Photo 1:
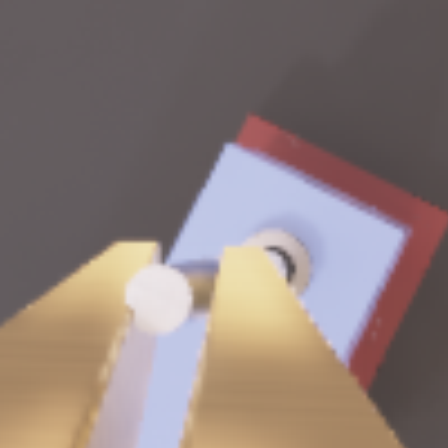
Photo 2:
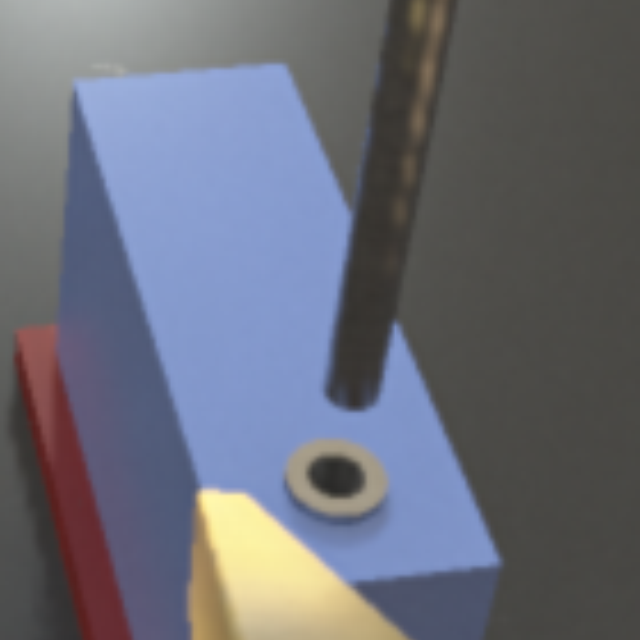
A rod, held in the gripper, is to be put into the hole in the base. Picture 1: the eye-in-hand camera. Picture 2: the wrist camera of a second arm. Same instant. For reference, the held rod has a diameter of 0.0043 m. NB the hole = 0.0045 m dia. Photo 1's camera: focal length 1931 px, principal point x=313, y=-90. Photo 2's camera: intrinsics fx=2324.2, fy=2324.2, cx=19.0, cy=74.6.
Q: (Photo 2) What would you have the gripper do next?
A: It's lined up and straight, so push it straight in.
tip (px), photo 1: x=263, y=272
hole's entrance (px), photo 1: x=272, y=268
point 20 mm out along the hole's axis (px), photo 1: x=251, y=276
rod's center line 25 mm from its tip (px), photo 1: x=233, y=280
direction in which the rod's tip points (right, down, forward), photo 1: [0.08, 0.16, 0.98]
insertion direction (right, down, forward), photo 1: [0.08, 0.15, 0.99]
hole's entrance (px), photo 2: x=336, y=476
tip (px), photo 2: x=351, y=389
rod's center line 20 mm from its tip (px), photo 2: x=389, y=184
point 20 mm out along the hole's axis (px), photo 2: x=371, y=283
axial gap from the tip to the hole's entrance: 9 mm
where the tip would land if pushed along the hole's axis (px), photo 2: x=335, y=476
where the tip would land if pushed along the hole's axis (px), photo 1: x=273, y=269
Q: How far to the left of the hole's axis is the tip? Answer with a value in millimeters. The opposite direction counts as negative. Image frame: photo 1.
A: 0
